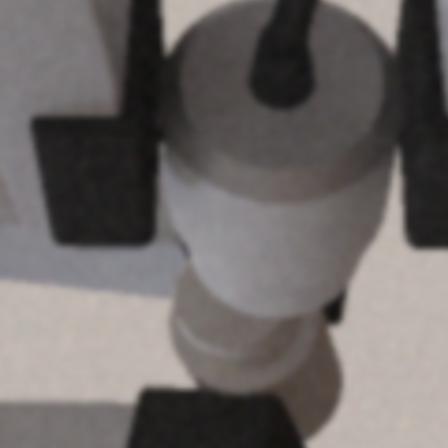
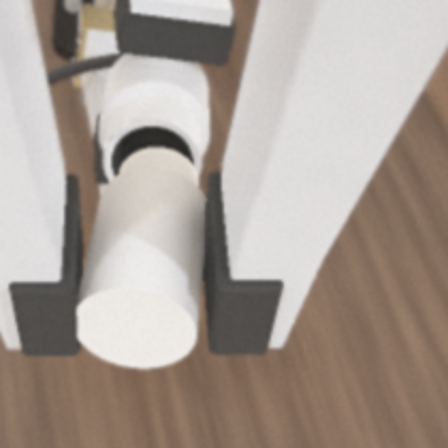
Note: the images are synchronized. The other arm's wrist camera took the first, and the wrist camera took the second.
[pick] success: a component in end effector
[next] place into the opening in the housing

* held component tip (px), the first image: (232, 292)
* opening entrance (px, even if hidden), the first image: (275, 237)
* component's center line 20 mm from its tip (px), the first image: (262, 354)
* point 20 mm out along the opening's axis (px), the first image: (272, 319)
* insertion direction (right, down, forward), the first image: [0.01, -0.51, -0.86]
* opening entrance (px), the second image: (152, 162)
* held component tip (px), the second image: (158, 178)
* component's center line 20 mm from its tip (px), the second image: (143, 271)
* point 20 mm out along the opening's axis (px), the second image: (148, 231)
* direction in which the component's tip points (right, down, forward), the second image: [0.15, -0.74, 0.65]
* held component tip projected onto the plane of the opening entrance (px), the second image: (160, 141)
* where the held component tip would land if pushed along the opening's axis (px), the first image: (230, 243)

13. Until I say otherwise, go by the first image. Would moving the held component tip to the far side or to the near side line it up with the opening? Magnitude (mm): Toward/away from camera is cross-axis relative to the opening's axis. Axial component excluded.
1 mm to the far side

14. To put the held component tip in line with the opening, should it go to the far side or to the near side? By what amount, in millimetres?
1 mm to the far side

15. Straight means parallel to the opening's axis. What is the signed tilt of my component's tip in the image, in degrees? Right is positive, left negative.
-9°

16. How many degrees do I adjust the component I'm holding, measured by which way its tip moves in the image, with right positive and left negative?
9°

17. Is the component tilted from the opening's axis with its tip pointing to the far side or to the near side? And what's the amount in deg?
3° to the near side

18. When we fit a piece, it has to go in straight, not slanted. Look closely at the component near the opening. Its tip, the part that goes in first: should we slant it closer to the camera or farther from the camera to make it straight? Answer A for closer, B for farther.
B

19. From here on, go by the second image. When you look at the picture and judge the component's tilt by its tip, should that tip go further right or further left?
The tip should go further left.

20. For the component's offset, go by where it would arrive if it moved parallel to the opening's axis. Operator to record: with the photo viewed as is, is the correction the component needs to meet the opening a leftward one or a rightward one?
Leftward

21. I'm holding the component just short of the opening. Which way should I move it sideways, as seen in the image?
Left.

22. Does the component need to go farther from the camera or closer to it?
Farther from the camera, by 4 mm.

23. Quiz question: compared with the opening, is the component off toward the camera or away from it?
Toward it
